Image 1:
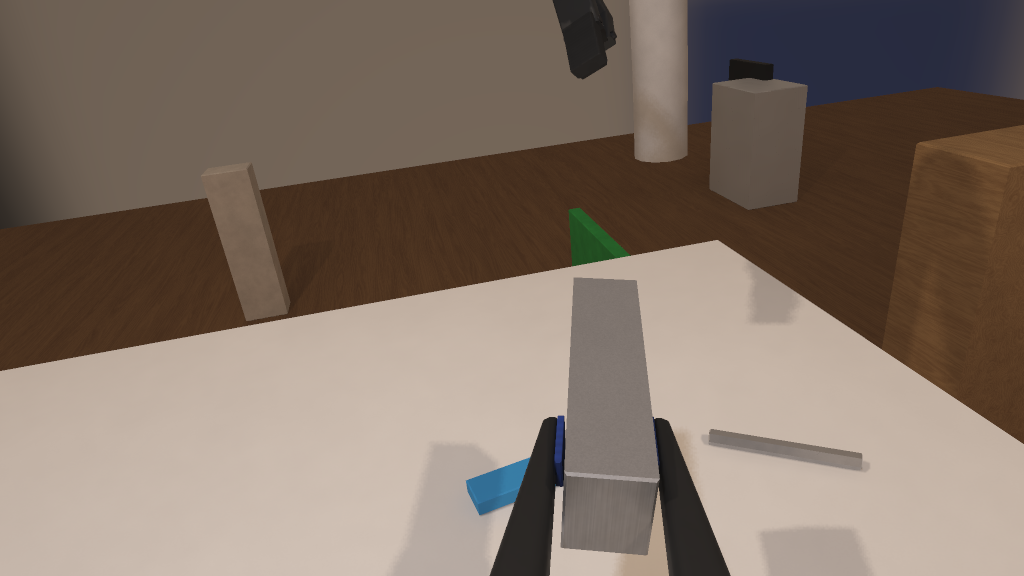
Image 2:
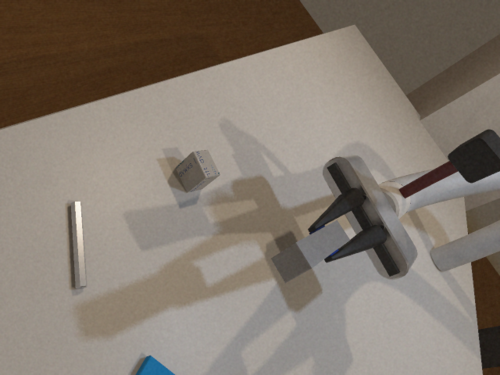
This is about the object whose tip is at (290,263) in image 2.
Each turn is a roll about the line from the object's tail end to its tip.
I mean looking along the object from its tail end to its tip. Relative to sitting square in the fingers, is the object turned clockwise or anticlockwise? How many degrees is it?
clockwise, 5°

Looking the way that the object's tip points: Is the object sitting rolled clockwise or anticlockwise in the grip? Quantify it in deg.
clockwise, 5°

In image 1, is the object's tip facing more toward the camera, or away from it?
away
